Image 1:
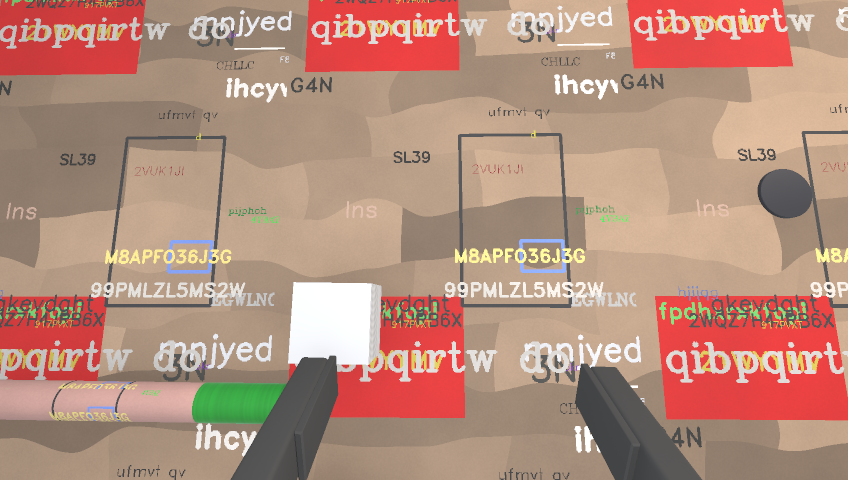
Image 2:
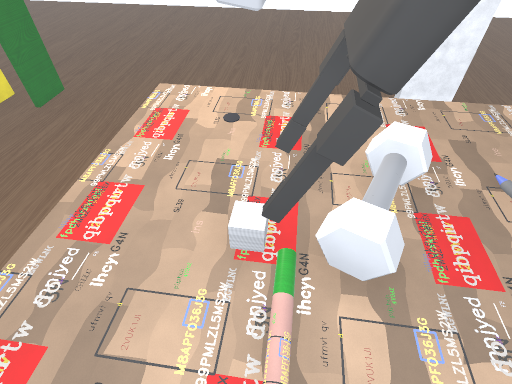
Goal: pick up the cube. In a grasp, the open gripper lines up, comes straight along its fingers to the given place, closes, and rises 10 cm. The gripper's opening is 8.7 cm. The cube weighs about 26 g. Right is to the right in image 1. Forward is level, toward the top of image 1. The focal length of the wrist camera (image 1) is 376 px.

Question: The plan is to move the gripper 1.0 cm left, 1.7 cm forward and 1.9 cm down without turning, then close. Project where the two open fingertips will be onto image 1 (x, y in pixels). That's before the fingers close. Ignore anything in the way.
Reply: (326, 324) and (532, 330)

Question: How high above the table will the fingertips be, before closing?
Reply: 1.5 cm

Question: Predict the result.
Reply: A finger hits the cube on the way in.

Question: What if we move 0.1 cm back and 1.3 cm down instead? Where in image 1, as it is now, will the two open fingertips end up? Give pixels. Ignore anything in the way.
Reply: (345, 371) and (565, 379)

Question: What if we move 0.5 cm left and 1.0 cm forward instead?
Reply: (325, 347) and (562, 354)

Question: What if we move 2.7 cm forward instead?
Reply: (340, 300) and (572, 307)
